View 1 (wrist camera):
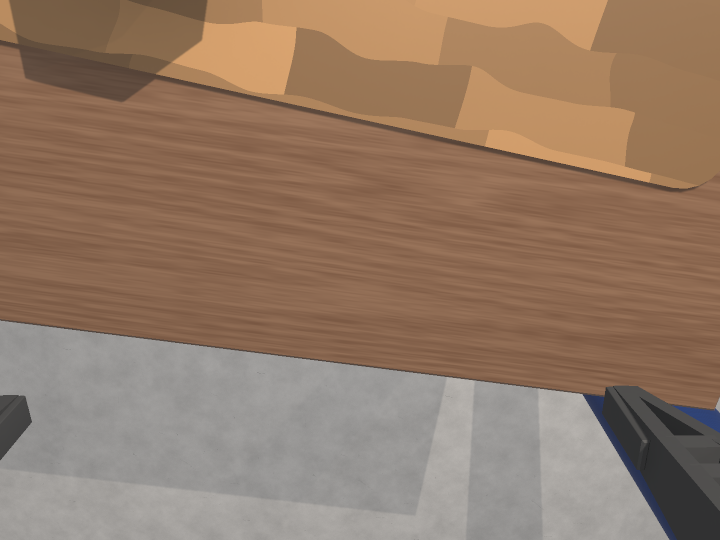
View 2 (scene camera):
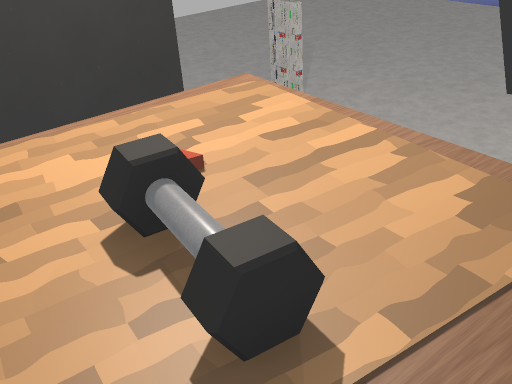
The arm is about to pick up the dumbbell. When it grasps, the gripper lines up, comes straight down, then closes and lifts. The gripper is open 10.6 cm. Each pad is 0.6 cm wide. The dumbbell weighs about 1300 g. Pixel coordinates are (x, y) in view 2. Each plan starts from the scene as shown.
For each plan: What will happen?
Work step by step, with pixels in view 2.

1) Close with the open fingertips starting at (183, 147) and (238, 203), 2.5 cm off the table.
Way in: clear.
Between the pads: nothing. They close 0.5 cm to the side of it.
Answer: The fingers miss it, and close on air.

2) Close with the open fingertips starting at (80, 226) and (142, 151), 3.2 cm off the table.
Way in: clear.
The fingers overlap it by 2.6 cm from their tips.
They meet a corner or a slope.
That's too steep for friction to hold.
Answer: It slips out of the fingers as they lift.
